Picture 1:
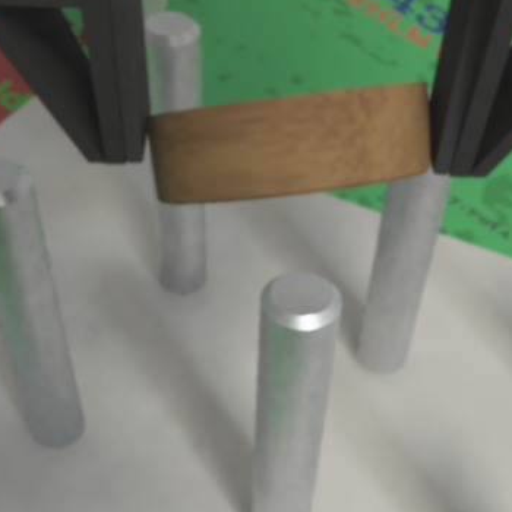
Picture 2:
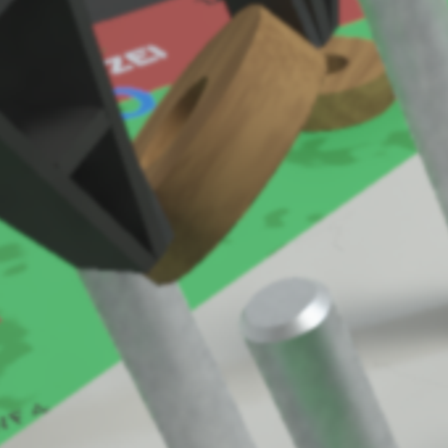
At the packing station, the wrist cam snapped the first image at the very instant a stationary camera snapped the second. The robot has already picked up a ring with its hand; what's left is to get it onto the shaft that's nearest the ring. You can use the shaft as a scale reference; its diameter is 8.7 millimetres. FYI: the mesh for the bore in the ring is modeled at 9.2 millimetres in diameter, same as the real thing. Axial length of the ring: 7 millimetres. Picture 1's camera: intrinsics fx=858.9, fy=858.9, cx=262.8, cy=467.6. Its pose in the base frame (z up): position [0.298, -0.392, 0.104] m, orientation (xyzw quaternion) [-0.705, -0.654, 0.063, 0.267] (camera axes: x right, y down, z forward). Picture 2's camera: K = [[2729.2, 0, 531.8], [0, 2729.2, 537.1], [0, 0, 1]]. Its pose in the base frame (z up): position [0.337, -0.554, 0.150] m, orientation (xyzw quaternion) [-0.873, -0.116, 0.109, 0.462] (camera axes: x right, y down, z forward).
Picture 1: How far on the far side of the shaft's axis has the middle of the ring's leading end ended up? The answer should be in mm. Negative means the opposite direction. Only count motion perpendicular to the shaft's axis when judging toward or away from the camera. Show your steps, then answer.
Picture 1: leading end at [292, 185], shaft at [301, 293]
Picture 2: leading end at [240, 171], shaft at [280, 301]
Let g be the gap along the axis, d the offset away from picture 1's camera, and s the offset to the right in picture 1
s ≈ -1.7 mm
In picture 1 it looks 9.1 mm out along the axis: 0.73 g + 0.68 d + 0.01 s = 9.1
In picture 2 it looks 1.5 mm across the axis (right is positive): -0.67 d + 0.74 s = 1.5
Solving: g = 16.3 mm, d = -4.1 mm
Answer: -4.1

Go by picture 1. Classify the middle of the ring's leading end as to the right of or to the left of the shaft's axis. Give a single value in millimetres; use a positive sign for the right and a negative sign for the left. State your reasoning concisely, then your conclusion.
Leading end at [292, 185], shaft at [301, 293]
Gap along the axis ≈ 16.3 mm
Pushed straight on, it lands at [283, 319]
Its miss has a component of 16.5 px to the left
Scale that way ≈ 9.61 px/mm
Offset = 16.5 / 9.61 = 1.7 mm
Answer: -1.7

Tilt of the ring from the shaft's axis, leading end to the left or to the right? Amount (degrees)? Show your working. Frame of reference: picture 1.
Leading end at [292, 185]
10 mm back along its center line: [280, 59]
If it were straight, that would be at [300, 76]
The difference has a component of 22.8 px to the left
At about 12.44 px/mm, that's 22.8 / 12.44 = 1.8 mm
Its rear end leans asin(1.8 / 10) = 10° that way, so its leading end points to the right
Answer: 10 degrees right

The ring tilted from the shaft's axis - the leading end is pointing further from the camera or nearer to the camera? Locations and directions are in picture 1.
Nearer
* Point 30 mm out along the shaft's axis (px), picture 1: [329, 3]
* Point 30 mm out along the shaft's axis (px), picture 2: [152, 20]
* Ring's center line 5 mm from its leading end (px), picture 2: [192, 135]
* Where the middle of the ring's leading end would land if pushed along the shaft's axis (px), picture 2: [307, 319]

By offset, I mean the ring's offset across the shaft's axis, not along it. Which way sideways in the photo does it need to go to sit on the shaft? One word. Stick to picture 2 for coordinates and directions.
left

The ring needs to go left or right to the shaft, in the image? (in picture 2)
Left

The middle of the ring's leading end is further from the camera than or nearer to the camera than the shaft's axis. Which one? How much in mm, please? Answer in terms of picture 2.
4.2 mm nearer
